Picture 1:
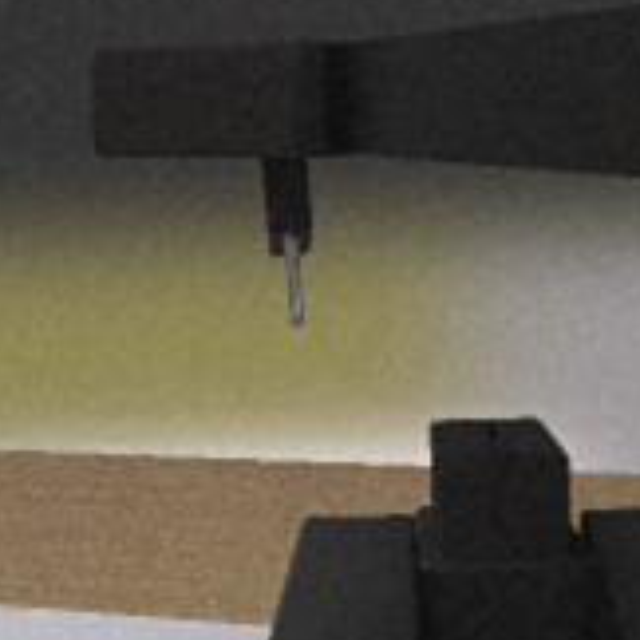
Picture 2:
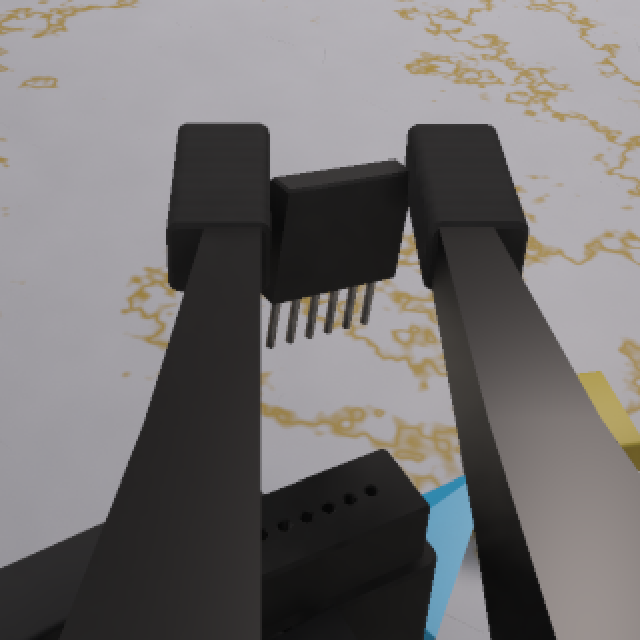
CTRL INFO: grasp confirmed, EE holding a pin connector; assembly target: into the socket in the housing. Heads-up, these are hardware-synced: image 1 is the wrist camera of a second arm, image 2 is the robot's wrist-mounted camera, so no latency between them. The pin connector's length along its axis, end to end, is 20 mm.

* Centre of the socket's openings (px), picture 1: (493, 434)
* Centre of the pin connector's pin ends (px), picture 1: (297, 321)
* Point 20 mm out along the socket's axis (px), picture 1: (485, 172)
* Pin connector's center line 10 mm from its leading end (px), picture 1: (286, 200)
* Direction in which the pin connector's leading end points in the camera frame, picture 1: [0.10, 0.99, -0.14]
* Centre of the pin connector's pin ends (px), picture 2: (318, 333)
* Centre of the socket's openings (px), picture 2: (317, 511)
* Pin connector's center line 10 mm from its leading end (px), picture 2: (331, 254)
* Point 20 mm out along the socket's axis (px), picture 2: (331, 357)
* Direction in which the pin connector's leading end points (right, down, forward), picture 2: [-0.15, 0.93, 0.35]
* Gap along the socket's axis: 8.6 mm
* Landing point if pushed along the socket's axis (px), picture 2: (313, 393)
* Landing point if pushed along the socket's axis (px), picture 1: (300, 427)
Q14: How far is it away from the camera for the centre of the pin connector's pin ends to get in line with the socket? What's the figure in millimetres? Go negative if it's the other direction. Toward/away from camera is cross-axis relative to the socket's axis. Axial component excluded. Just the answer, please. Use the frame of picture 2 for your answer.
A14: -17.0
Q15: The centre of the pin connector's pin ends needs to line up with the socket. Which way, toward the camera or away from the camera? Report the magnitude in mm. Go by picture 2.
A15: Toward, 17.0 mm
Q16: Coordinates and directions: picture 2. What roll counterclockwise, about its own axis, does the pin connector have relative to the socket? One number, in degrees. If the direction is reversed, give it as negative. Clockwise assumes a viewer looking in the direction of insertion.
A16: +4
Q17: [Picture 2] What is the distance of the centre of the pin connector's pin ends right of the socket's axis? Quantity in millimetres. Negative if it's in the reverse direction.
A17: -1.6
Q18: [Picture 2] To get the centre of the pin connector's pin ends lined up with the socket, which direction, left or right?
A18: Right
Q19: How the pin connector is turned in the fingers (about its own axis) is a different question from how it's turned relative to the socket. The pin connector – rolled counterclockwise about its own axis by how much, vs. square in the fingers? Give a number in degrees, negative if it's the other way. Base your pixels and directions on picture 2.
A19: +31
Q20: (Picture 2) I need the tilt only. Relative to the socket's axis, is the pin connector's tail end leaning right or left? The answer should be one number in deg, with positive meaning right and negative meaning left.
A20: +4
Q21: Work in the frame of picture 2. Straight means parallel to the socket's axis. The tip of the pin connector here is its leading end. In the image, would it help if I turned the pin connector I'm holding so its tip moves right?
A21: Yes
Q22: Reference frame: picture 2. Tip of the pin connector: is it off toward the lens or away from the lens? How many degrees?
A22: Toward the lens, 7°
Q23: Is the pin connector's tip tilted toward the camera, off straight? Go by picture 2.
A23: Yes.
